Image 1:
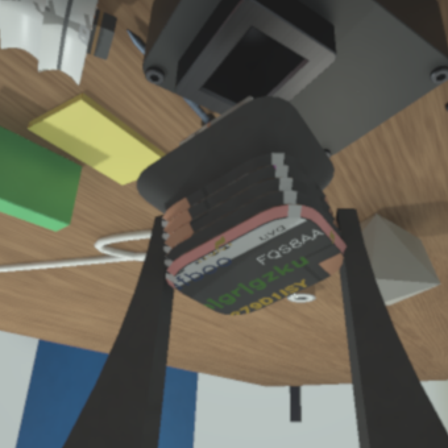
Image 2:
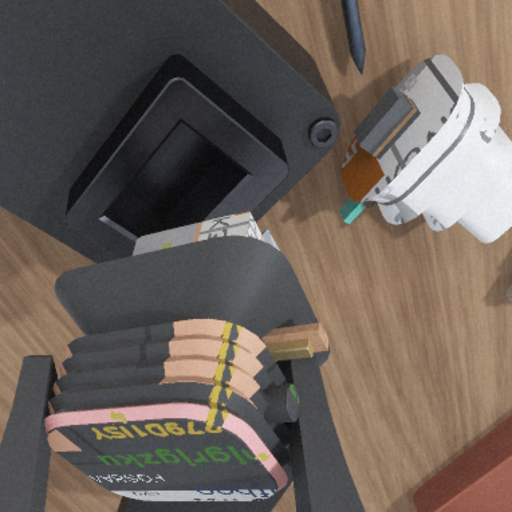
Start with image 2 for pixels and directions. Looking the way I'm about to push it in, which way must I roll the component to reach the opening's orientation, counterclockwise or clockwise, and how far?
Counterclockwise, 25°.
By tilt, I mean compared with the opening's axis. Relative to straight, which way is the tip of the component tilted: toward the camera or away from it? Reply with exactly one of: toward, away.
toward
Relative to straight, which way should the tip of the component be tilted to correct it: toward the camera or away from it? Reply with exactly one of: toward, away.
away
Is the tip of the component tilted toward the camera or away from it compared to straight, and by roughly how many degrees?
Toward the camera, 11°
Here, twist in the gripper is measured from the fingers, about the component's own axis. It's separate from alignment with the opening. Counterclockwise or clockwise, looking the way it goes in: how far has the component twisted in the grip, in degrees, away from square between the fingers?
counterclockwise, 28 degrees
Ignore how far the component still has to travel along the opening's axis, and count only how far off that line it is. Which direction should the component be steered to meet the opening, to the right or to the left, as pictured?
It should be steered to the left.
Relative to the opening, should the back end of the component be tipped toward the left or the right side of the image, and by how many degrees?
Toward the right side, 13 degrees
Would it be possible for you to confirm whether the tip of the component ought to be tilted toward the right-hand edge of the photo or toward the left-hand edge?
It ought to be tilted toward the left-hand edge.
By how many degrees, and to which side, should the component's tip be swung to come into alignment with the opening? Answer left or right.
13 degrees, left
